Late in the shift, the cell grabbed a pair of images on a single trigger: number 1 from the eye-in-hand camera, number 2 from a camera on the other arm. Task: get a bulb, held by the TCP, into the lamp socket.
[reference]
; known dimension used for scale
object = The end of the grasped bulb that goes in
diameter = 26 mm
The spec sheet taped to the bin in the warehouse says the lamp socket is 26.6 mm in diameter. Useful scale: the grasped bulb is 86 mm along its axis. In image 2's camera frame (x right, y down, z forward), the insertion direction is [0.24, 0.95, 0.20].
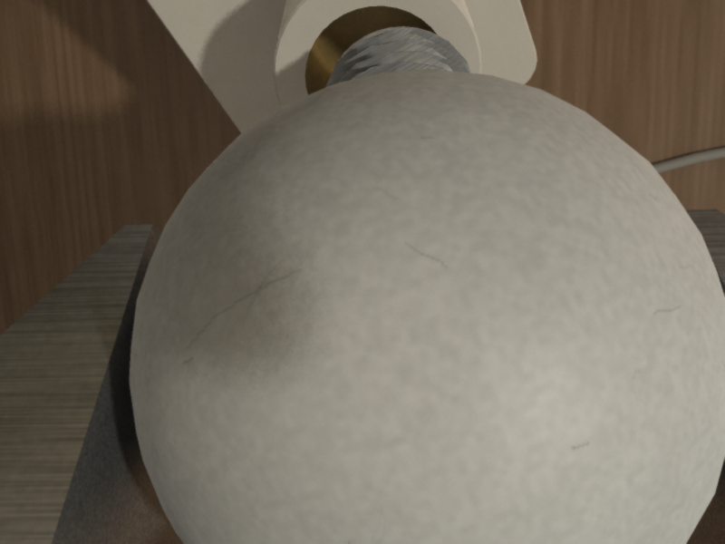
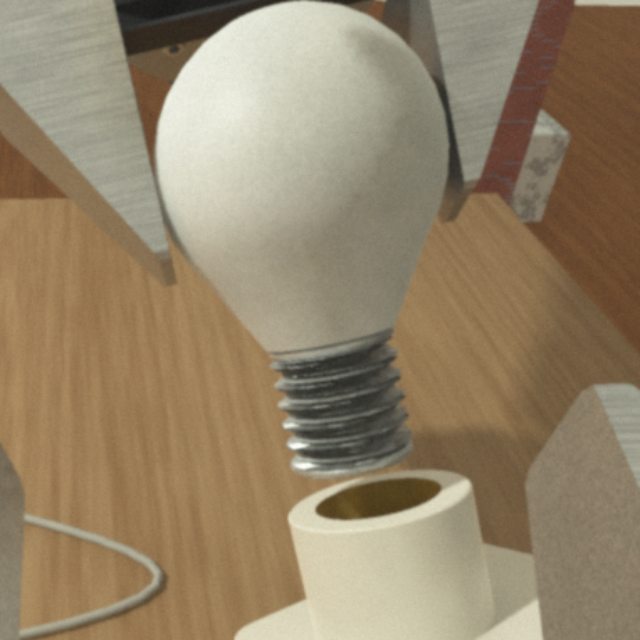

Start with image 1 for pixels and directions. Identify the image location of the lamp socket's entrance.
(377, 79)
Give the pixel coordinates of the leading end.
(399, 98)
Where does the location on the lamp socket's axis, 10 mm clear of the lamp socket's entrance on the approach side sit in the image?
(379, 106)
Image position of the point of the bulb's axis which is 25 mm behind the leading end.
(405, 176)
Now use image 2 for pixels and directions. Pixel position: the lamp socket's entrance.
(377, 497)
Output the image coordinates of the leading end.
(352, 460)
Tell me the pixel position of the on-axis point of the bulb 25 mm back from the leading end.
(330, 341)
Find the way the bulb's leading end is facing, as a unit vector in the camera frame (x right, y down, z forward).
[0.22, 0.95, 0.23]
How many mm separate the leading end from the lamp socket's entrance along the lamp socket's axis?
9 mm
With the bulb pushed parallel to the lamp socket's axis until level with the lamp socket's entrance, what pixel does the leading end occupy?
(361, 502)
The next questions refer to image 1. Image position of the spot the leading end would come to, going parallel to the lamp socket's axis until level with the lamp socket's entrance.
(396, 74)
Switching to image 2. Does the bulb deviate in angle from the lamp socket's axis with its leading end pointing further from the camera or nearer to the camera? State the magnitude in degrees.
1.8° further
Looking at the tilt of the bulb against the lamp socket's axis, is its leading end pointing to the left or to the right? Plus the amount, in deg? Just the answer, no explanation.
1.4° left
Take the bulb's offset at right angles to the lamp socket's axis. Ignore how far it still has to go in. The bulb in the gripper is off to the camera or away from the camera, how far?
To the camera, 1 mm.
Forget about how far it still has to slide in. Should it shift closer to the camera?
No
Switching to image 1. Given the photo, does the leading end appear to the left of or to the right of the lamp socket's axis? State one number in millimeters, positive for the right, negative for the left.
4
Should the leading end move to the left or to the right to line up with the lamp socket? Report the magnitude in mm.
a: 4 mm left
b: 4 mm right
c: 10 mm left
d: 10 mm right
a
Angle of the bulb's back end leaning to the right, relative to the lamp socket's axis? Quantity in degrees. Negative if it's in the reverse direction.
-0.9
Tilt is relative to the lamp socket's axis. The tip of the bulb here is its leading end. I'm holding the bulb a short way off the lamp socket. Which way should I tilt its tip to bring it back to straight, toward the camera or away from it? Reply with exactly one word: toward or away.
toward
